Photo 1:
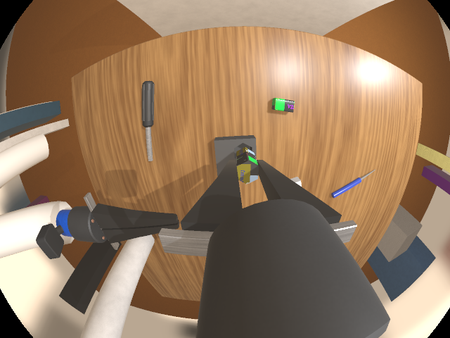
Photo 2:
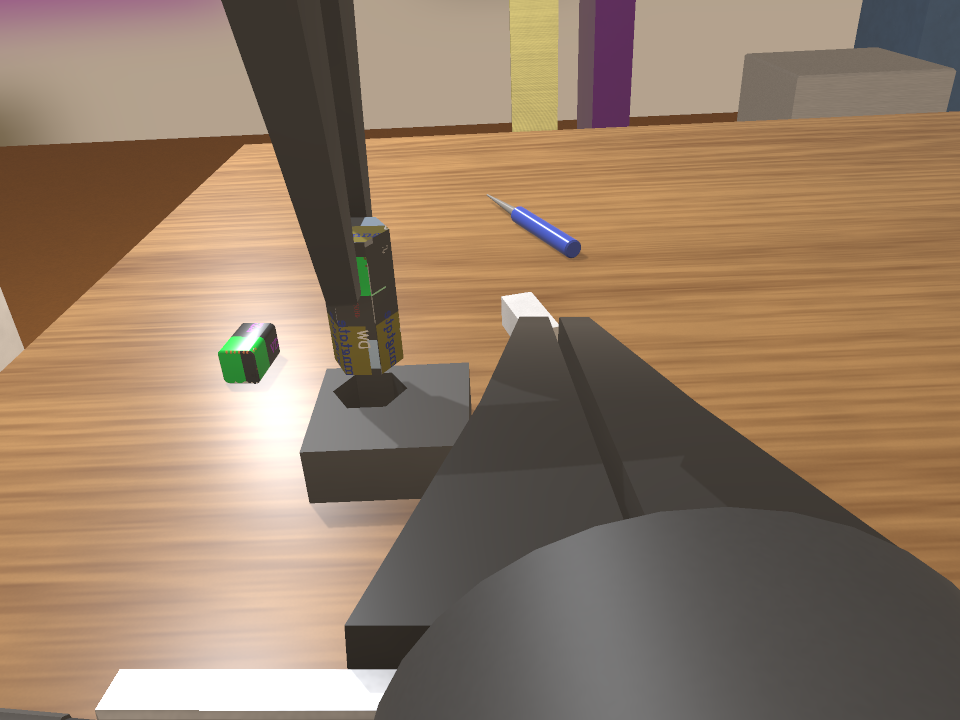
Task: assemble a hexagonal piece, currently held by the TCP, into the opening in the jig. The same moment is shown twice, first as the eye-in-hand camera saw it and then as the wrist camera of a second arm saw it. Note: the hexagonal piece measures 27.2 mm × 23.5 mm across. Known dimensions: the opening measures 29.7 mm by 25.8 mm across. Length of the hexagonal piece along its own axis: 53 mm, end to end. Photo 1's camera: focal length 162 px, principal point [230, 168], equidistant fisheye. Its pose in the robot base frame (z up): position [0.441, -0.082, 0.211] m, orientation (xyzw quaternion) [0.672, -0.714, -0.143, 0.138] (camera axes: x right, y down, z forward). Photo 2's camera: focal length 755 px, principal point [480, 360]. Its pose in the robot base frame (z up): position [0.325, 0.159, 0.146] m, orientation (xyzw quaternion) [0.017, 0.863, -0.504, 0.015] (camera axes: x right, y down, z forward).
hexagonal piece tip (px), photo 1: [244, 156]
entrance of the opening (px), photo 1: [243, 152]
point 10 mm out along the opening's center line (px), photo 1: [243, 154]
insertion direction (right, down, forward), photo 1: [-0.01, -0.39, 0.92]
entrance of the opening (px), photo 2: [370, 389]
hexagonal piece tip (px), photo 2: [369, 358]
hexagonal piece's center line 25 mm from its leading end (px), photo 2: [361, 301]
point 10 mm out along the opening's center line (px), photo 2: [367, 368]
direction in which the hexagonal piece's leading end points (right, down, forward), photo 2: [0.04, 0.85, 0.52]
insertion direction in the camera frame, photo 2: [0.04, 0.87, 0.49]
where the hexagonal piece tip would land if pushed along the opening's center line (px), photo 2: [373, 388]
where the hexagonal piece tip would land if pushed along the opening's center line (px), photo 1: [244, 153]
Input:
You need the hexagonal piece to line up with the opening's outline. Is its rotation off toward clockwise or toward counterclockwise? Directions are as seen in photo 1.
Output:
It's off toward clockwise.
